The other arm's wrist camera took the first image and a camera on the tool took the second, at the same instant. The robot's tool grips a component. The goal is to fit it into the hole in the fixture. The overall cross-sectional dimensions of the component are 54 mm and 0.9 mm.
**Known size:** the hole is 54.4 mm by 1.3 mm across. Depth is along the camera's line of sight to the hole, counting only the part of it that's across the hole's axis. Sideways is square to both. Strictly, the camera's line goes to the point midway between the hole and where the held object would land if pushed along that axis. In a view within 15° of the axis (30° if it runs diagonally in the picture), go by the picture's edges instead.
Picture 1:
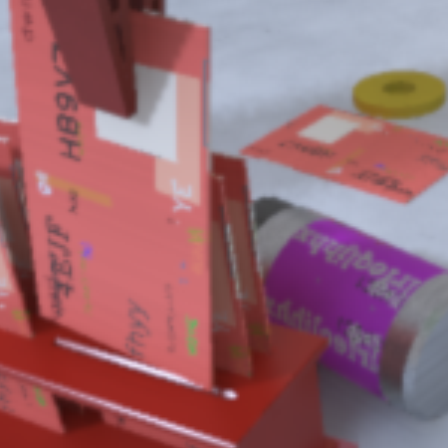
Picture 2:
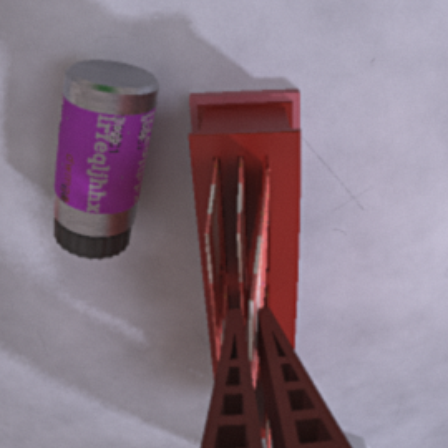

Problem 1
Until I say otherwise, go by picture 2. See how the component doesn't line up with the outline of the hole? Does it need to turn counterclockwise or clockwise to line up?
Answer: counterclockwise

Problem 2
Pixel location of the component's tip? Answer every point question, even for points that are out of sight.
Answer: (266, 231)

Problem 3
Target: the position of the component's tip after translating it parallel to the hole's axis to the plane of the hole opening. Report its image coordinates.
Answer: (265, 226)

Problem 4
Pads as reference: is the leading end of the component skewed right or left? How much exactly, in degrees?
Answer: Right, 10.1°

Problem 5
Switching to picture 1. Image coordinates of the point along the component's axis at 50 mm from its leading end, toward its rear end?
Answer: (108, 162)

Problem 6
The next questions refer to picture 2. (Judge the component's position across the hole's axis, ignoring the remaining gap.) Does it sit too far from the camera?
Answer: Yes.

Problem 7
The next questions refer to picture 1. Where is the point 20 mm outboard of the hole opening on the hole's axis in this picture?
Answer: (121, 299)

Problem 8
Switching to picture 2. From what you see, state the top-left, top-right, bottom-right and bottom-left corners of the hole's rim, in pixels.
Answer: (263, 158), (266, 158), (268, 269), (265, 269)

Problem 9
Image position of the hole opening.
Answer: (266, 218)

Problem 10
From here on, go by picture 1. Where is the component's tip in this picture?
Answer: (122, 350)

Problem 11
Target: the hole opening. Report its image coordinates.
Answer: (137, 368)

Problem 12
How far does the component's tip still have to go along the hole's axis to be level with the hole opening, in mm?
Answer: 3.9 mm

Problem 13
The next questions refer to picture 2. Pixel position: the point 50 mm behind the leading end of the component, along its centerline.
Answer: (258, 305)

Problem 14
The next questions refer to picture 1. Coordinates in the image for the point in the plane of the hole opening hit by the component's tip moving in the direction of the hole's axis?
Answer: (125, 363)

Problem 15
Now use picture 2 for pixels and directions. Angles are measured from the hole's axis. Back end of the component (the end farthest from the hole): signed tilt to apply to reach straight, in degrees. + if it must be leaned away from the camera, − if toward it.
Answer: 6.4°

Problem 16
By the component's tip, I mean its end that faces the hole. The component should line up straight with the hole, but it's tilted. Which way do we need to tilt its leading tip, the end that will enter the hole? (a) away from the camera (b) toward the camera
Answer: b
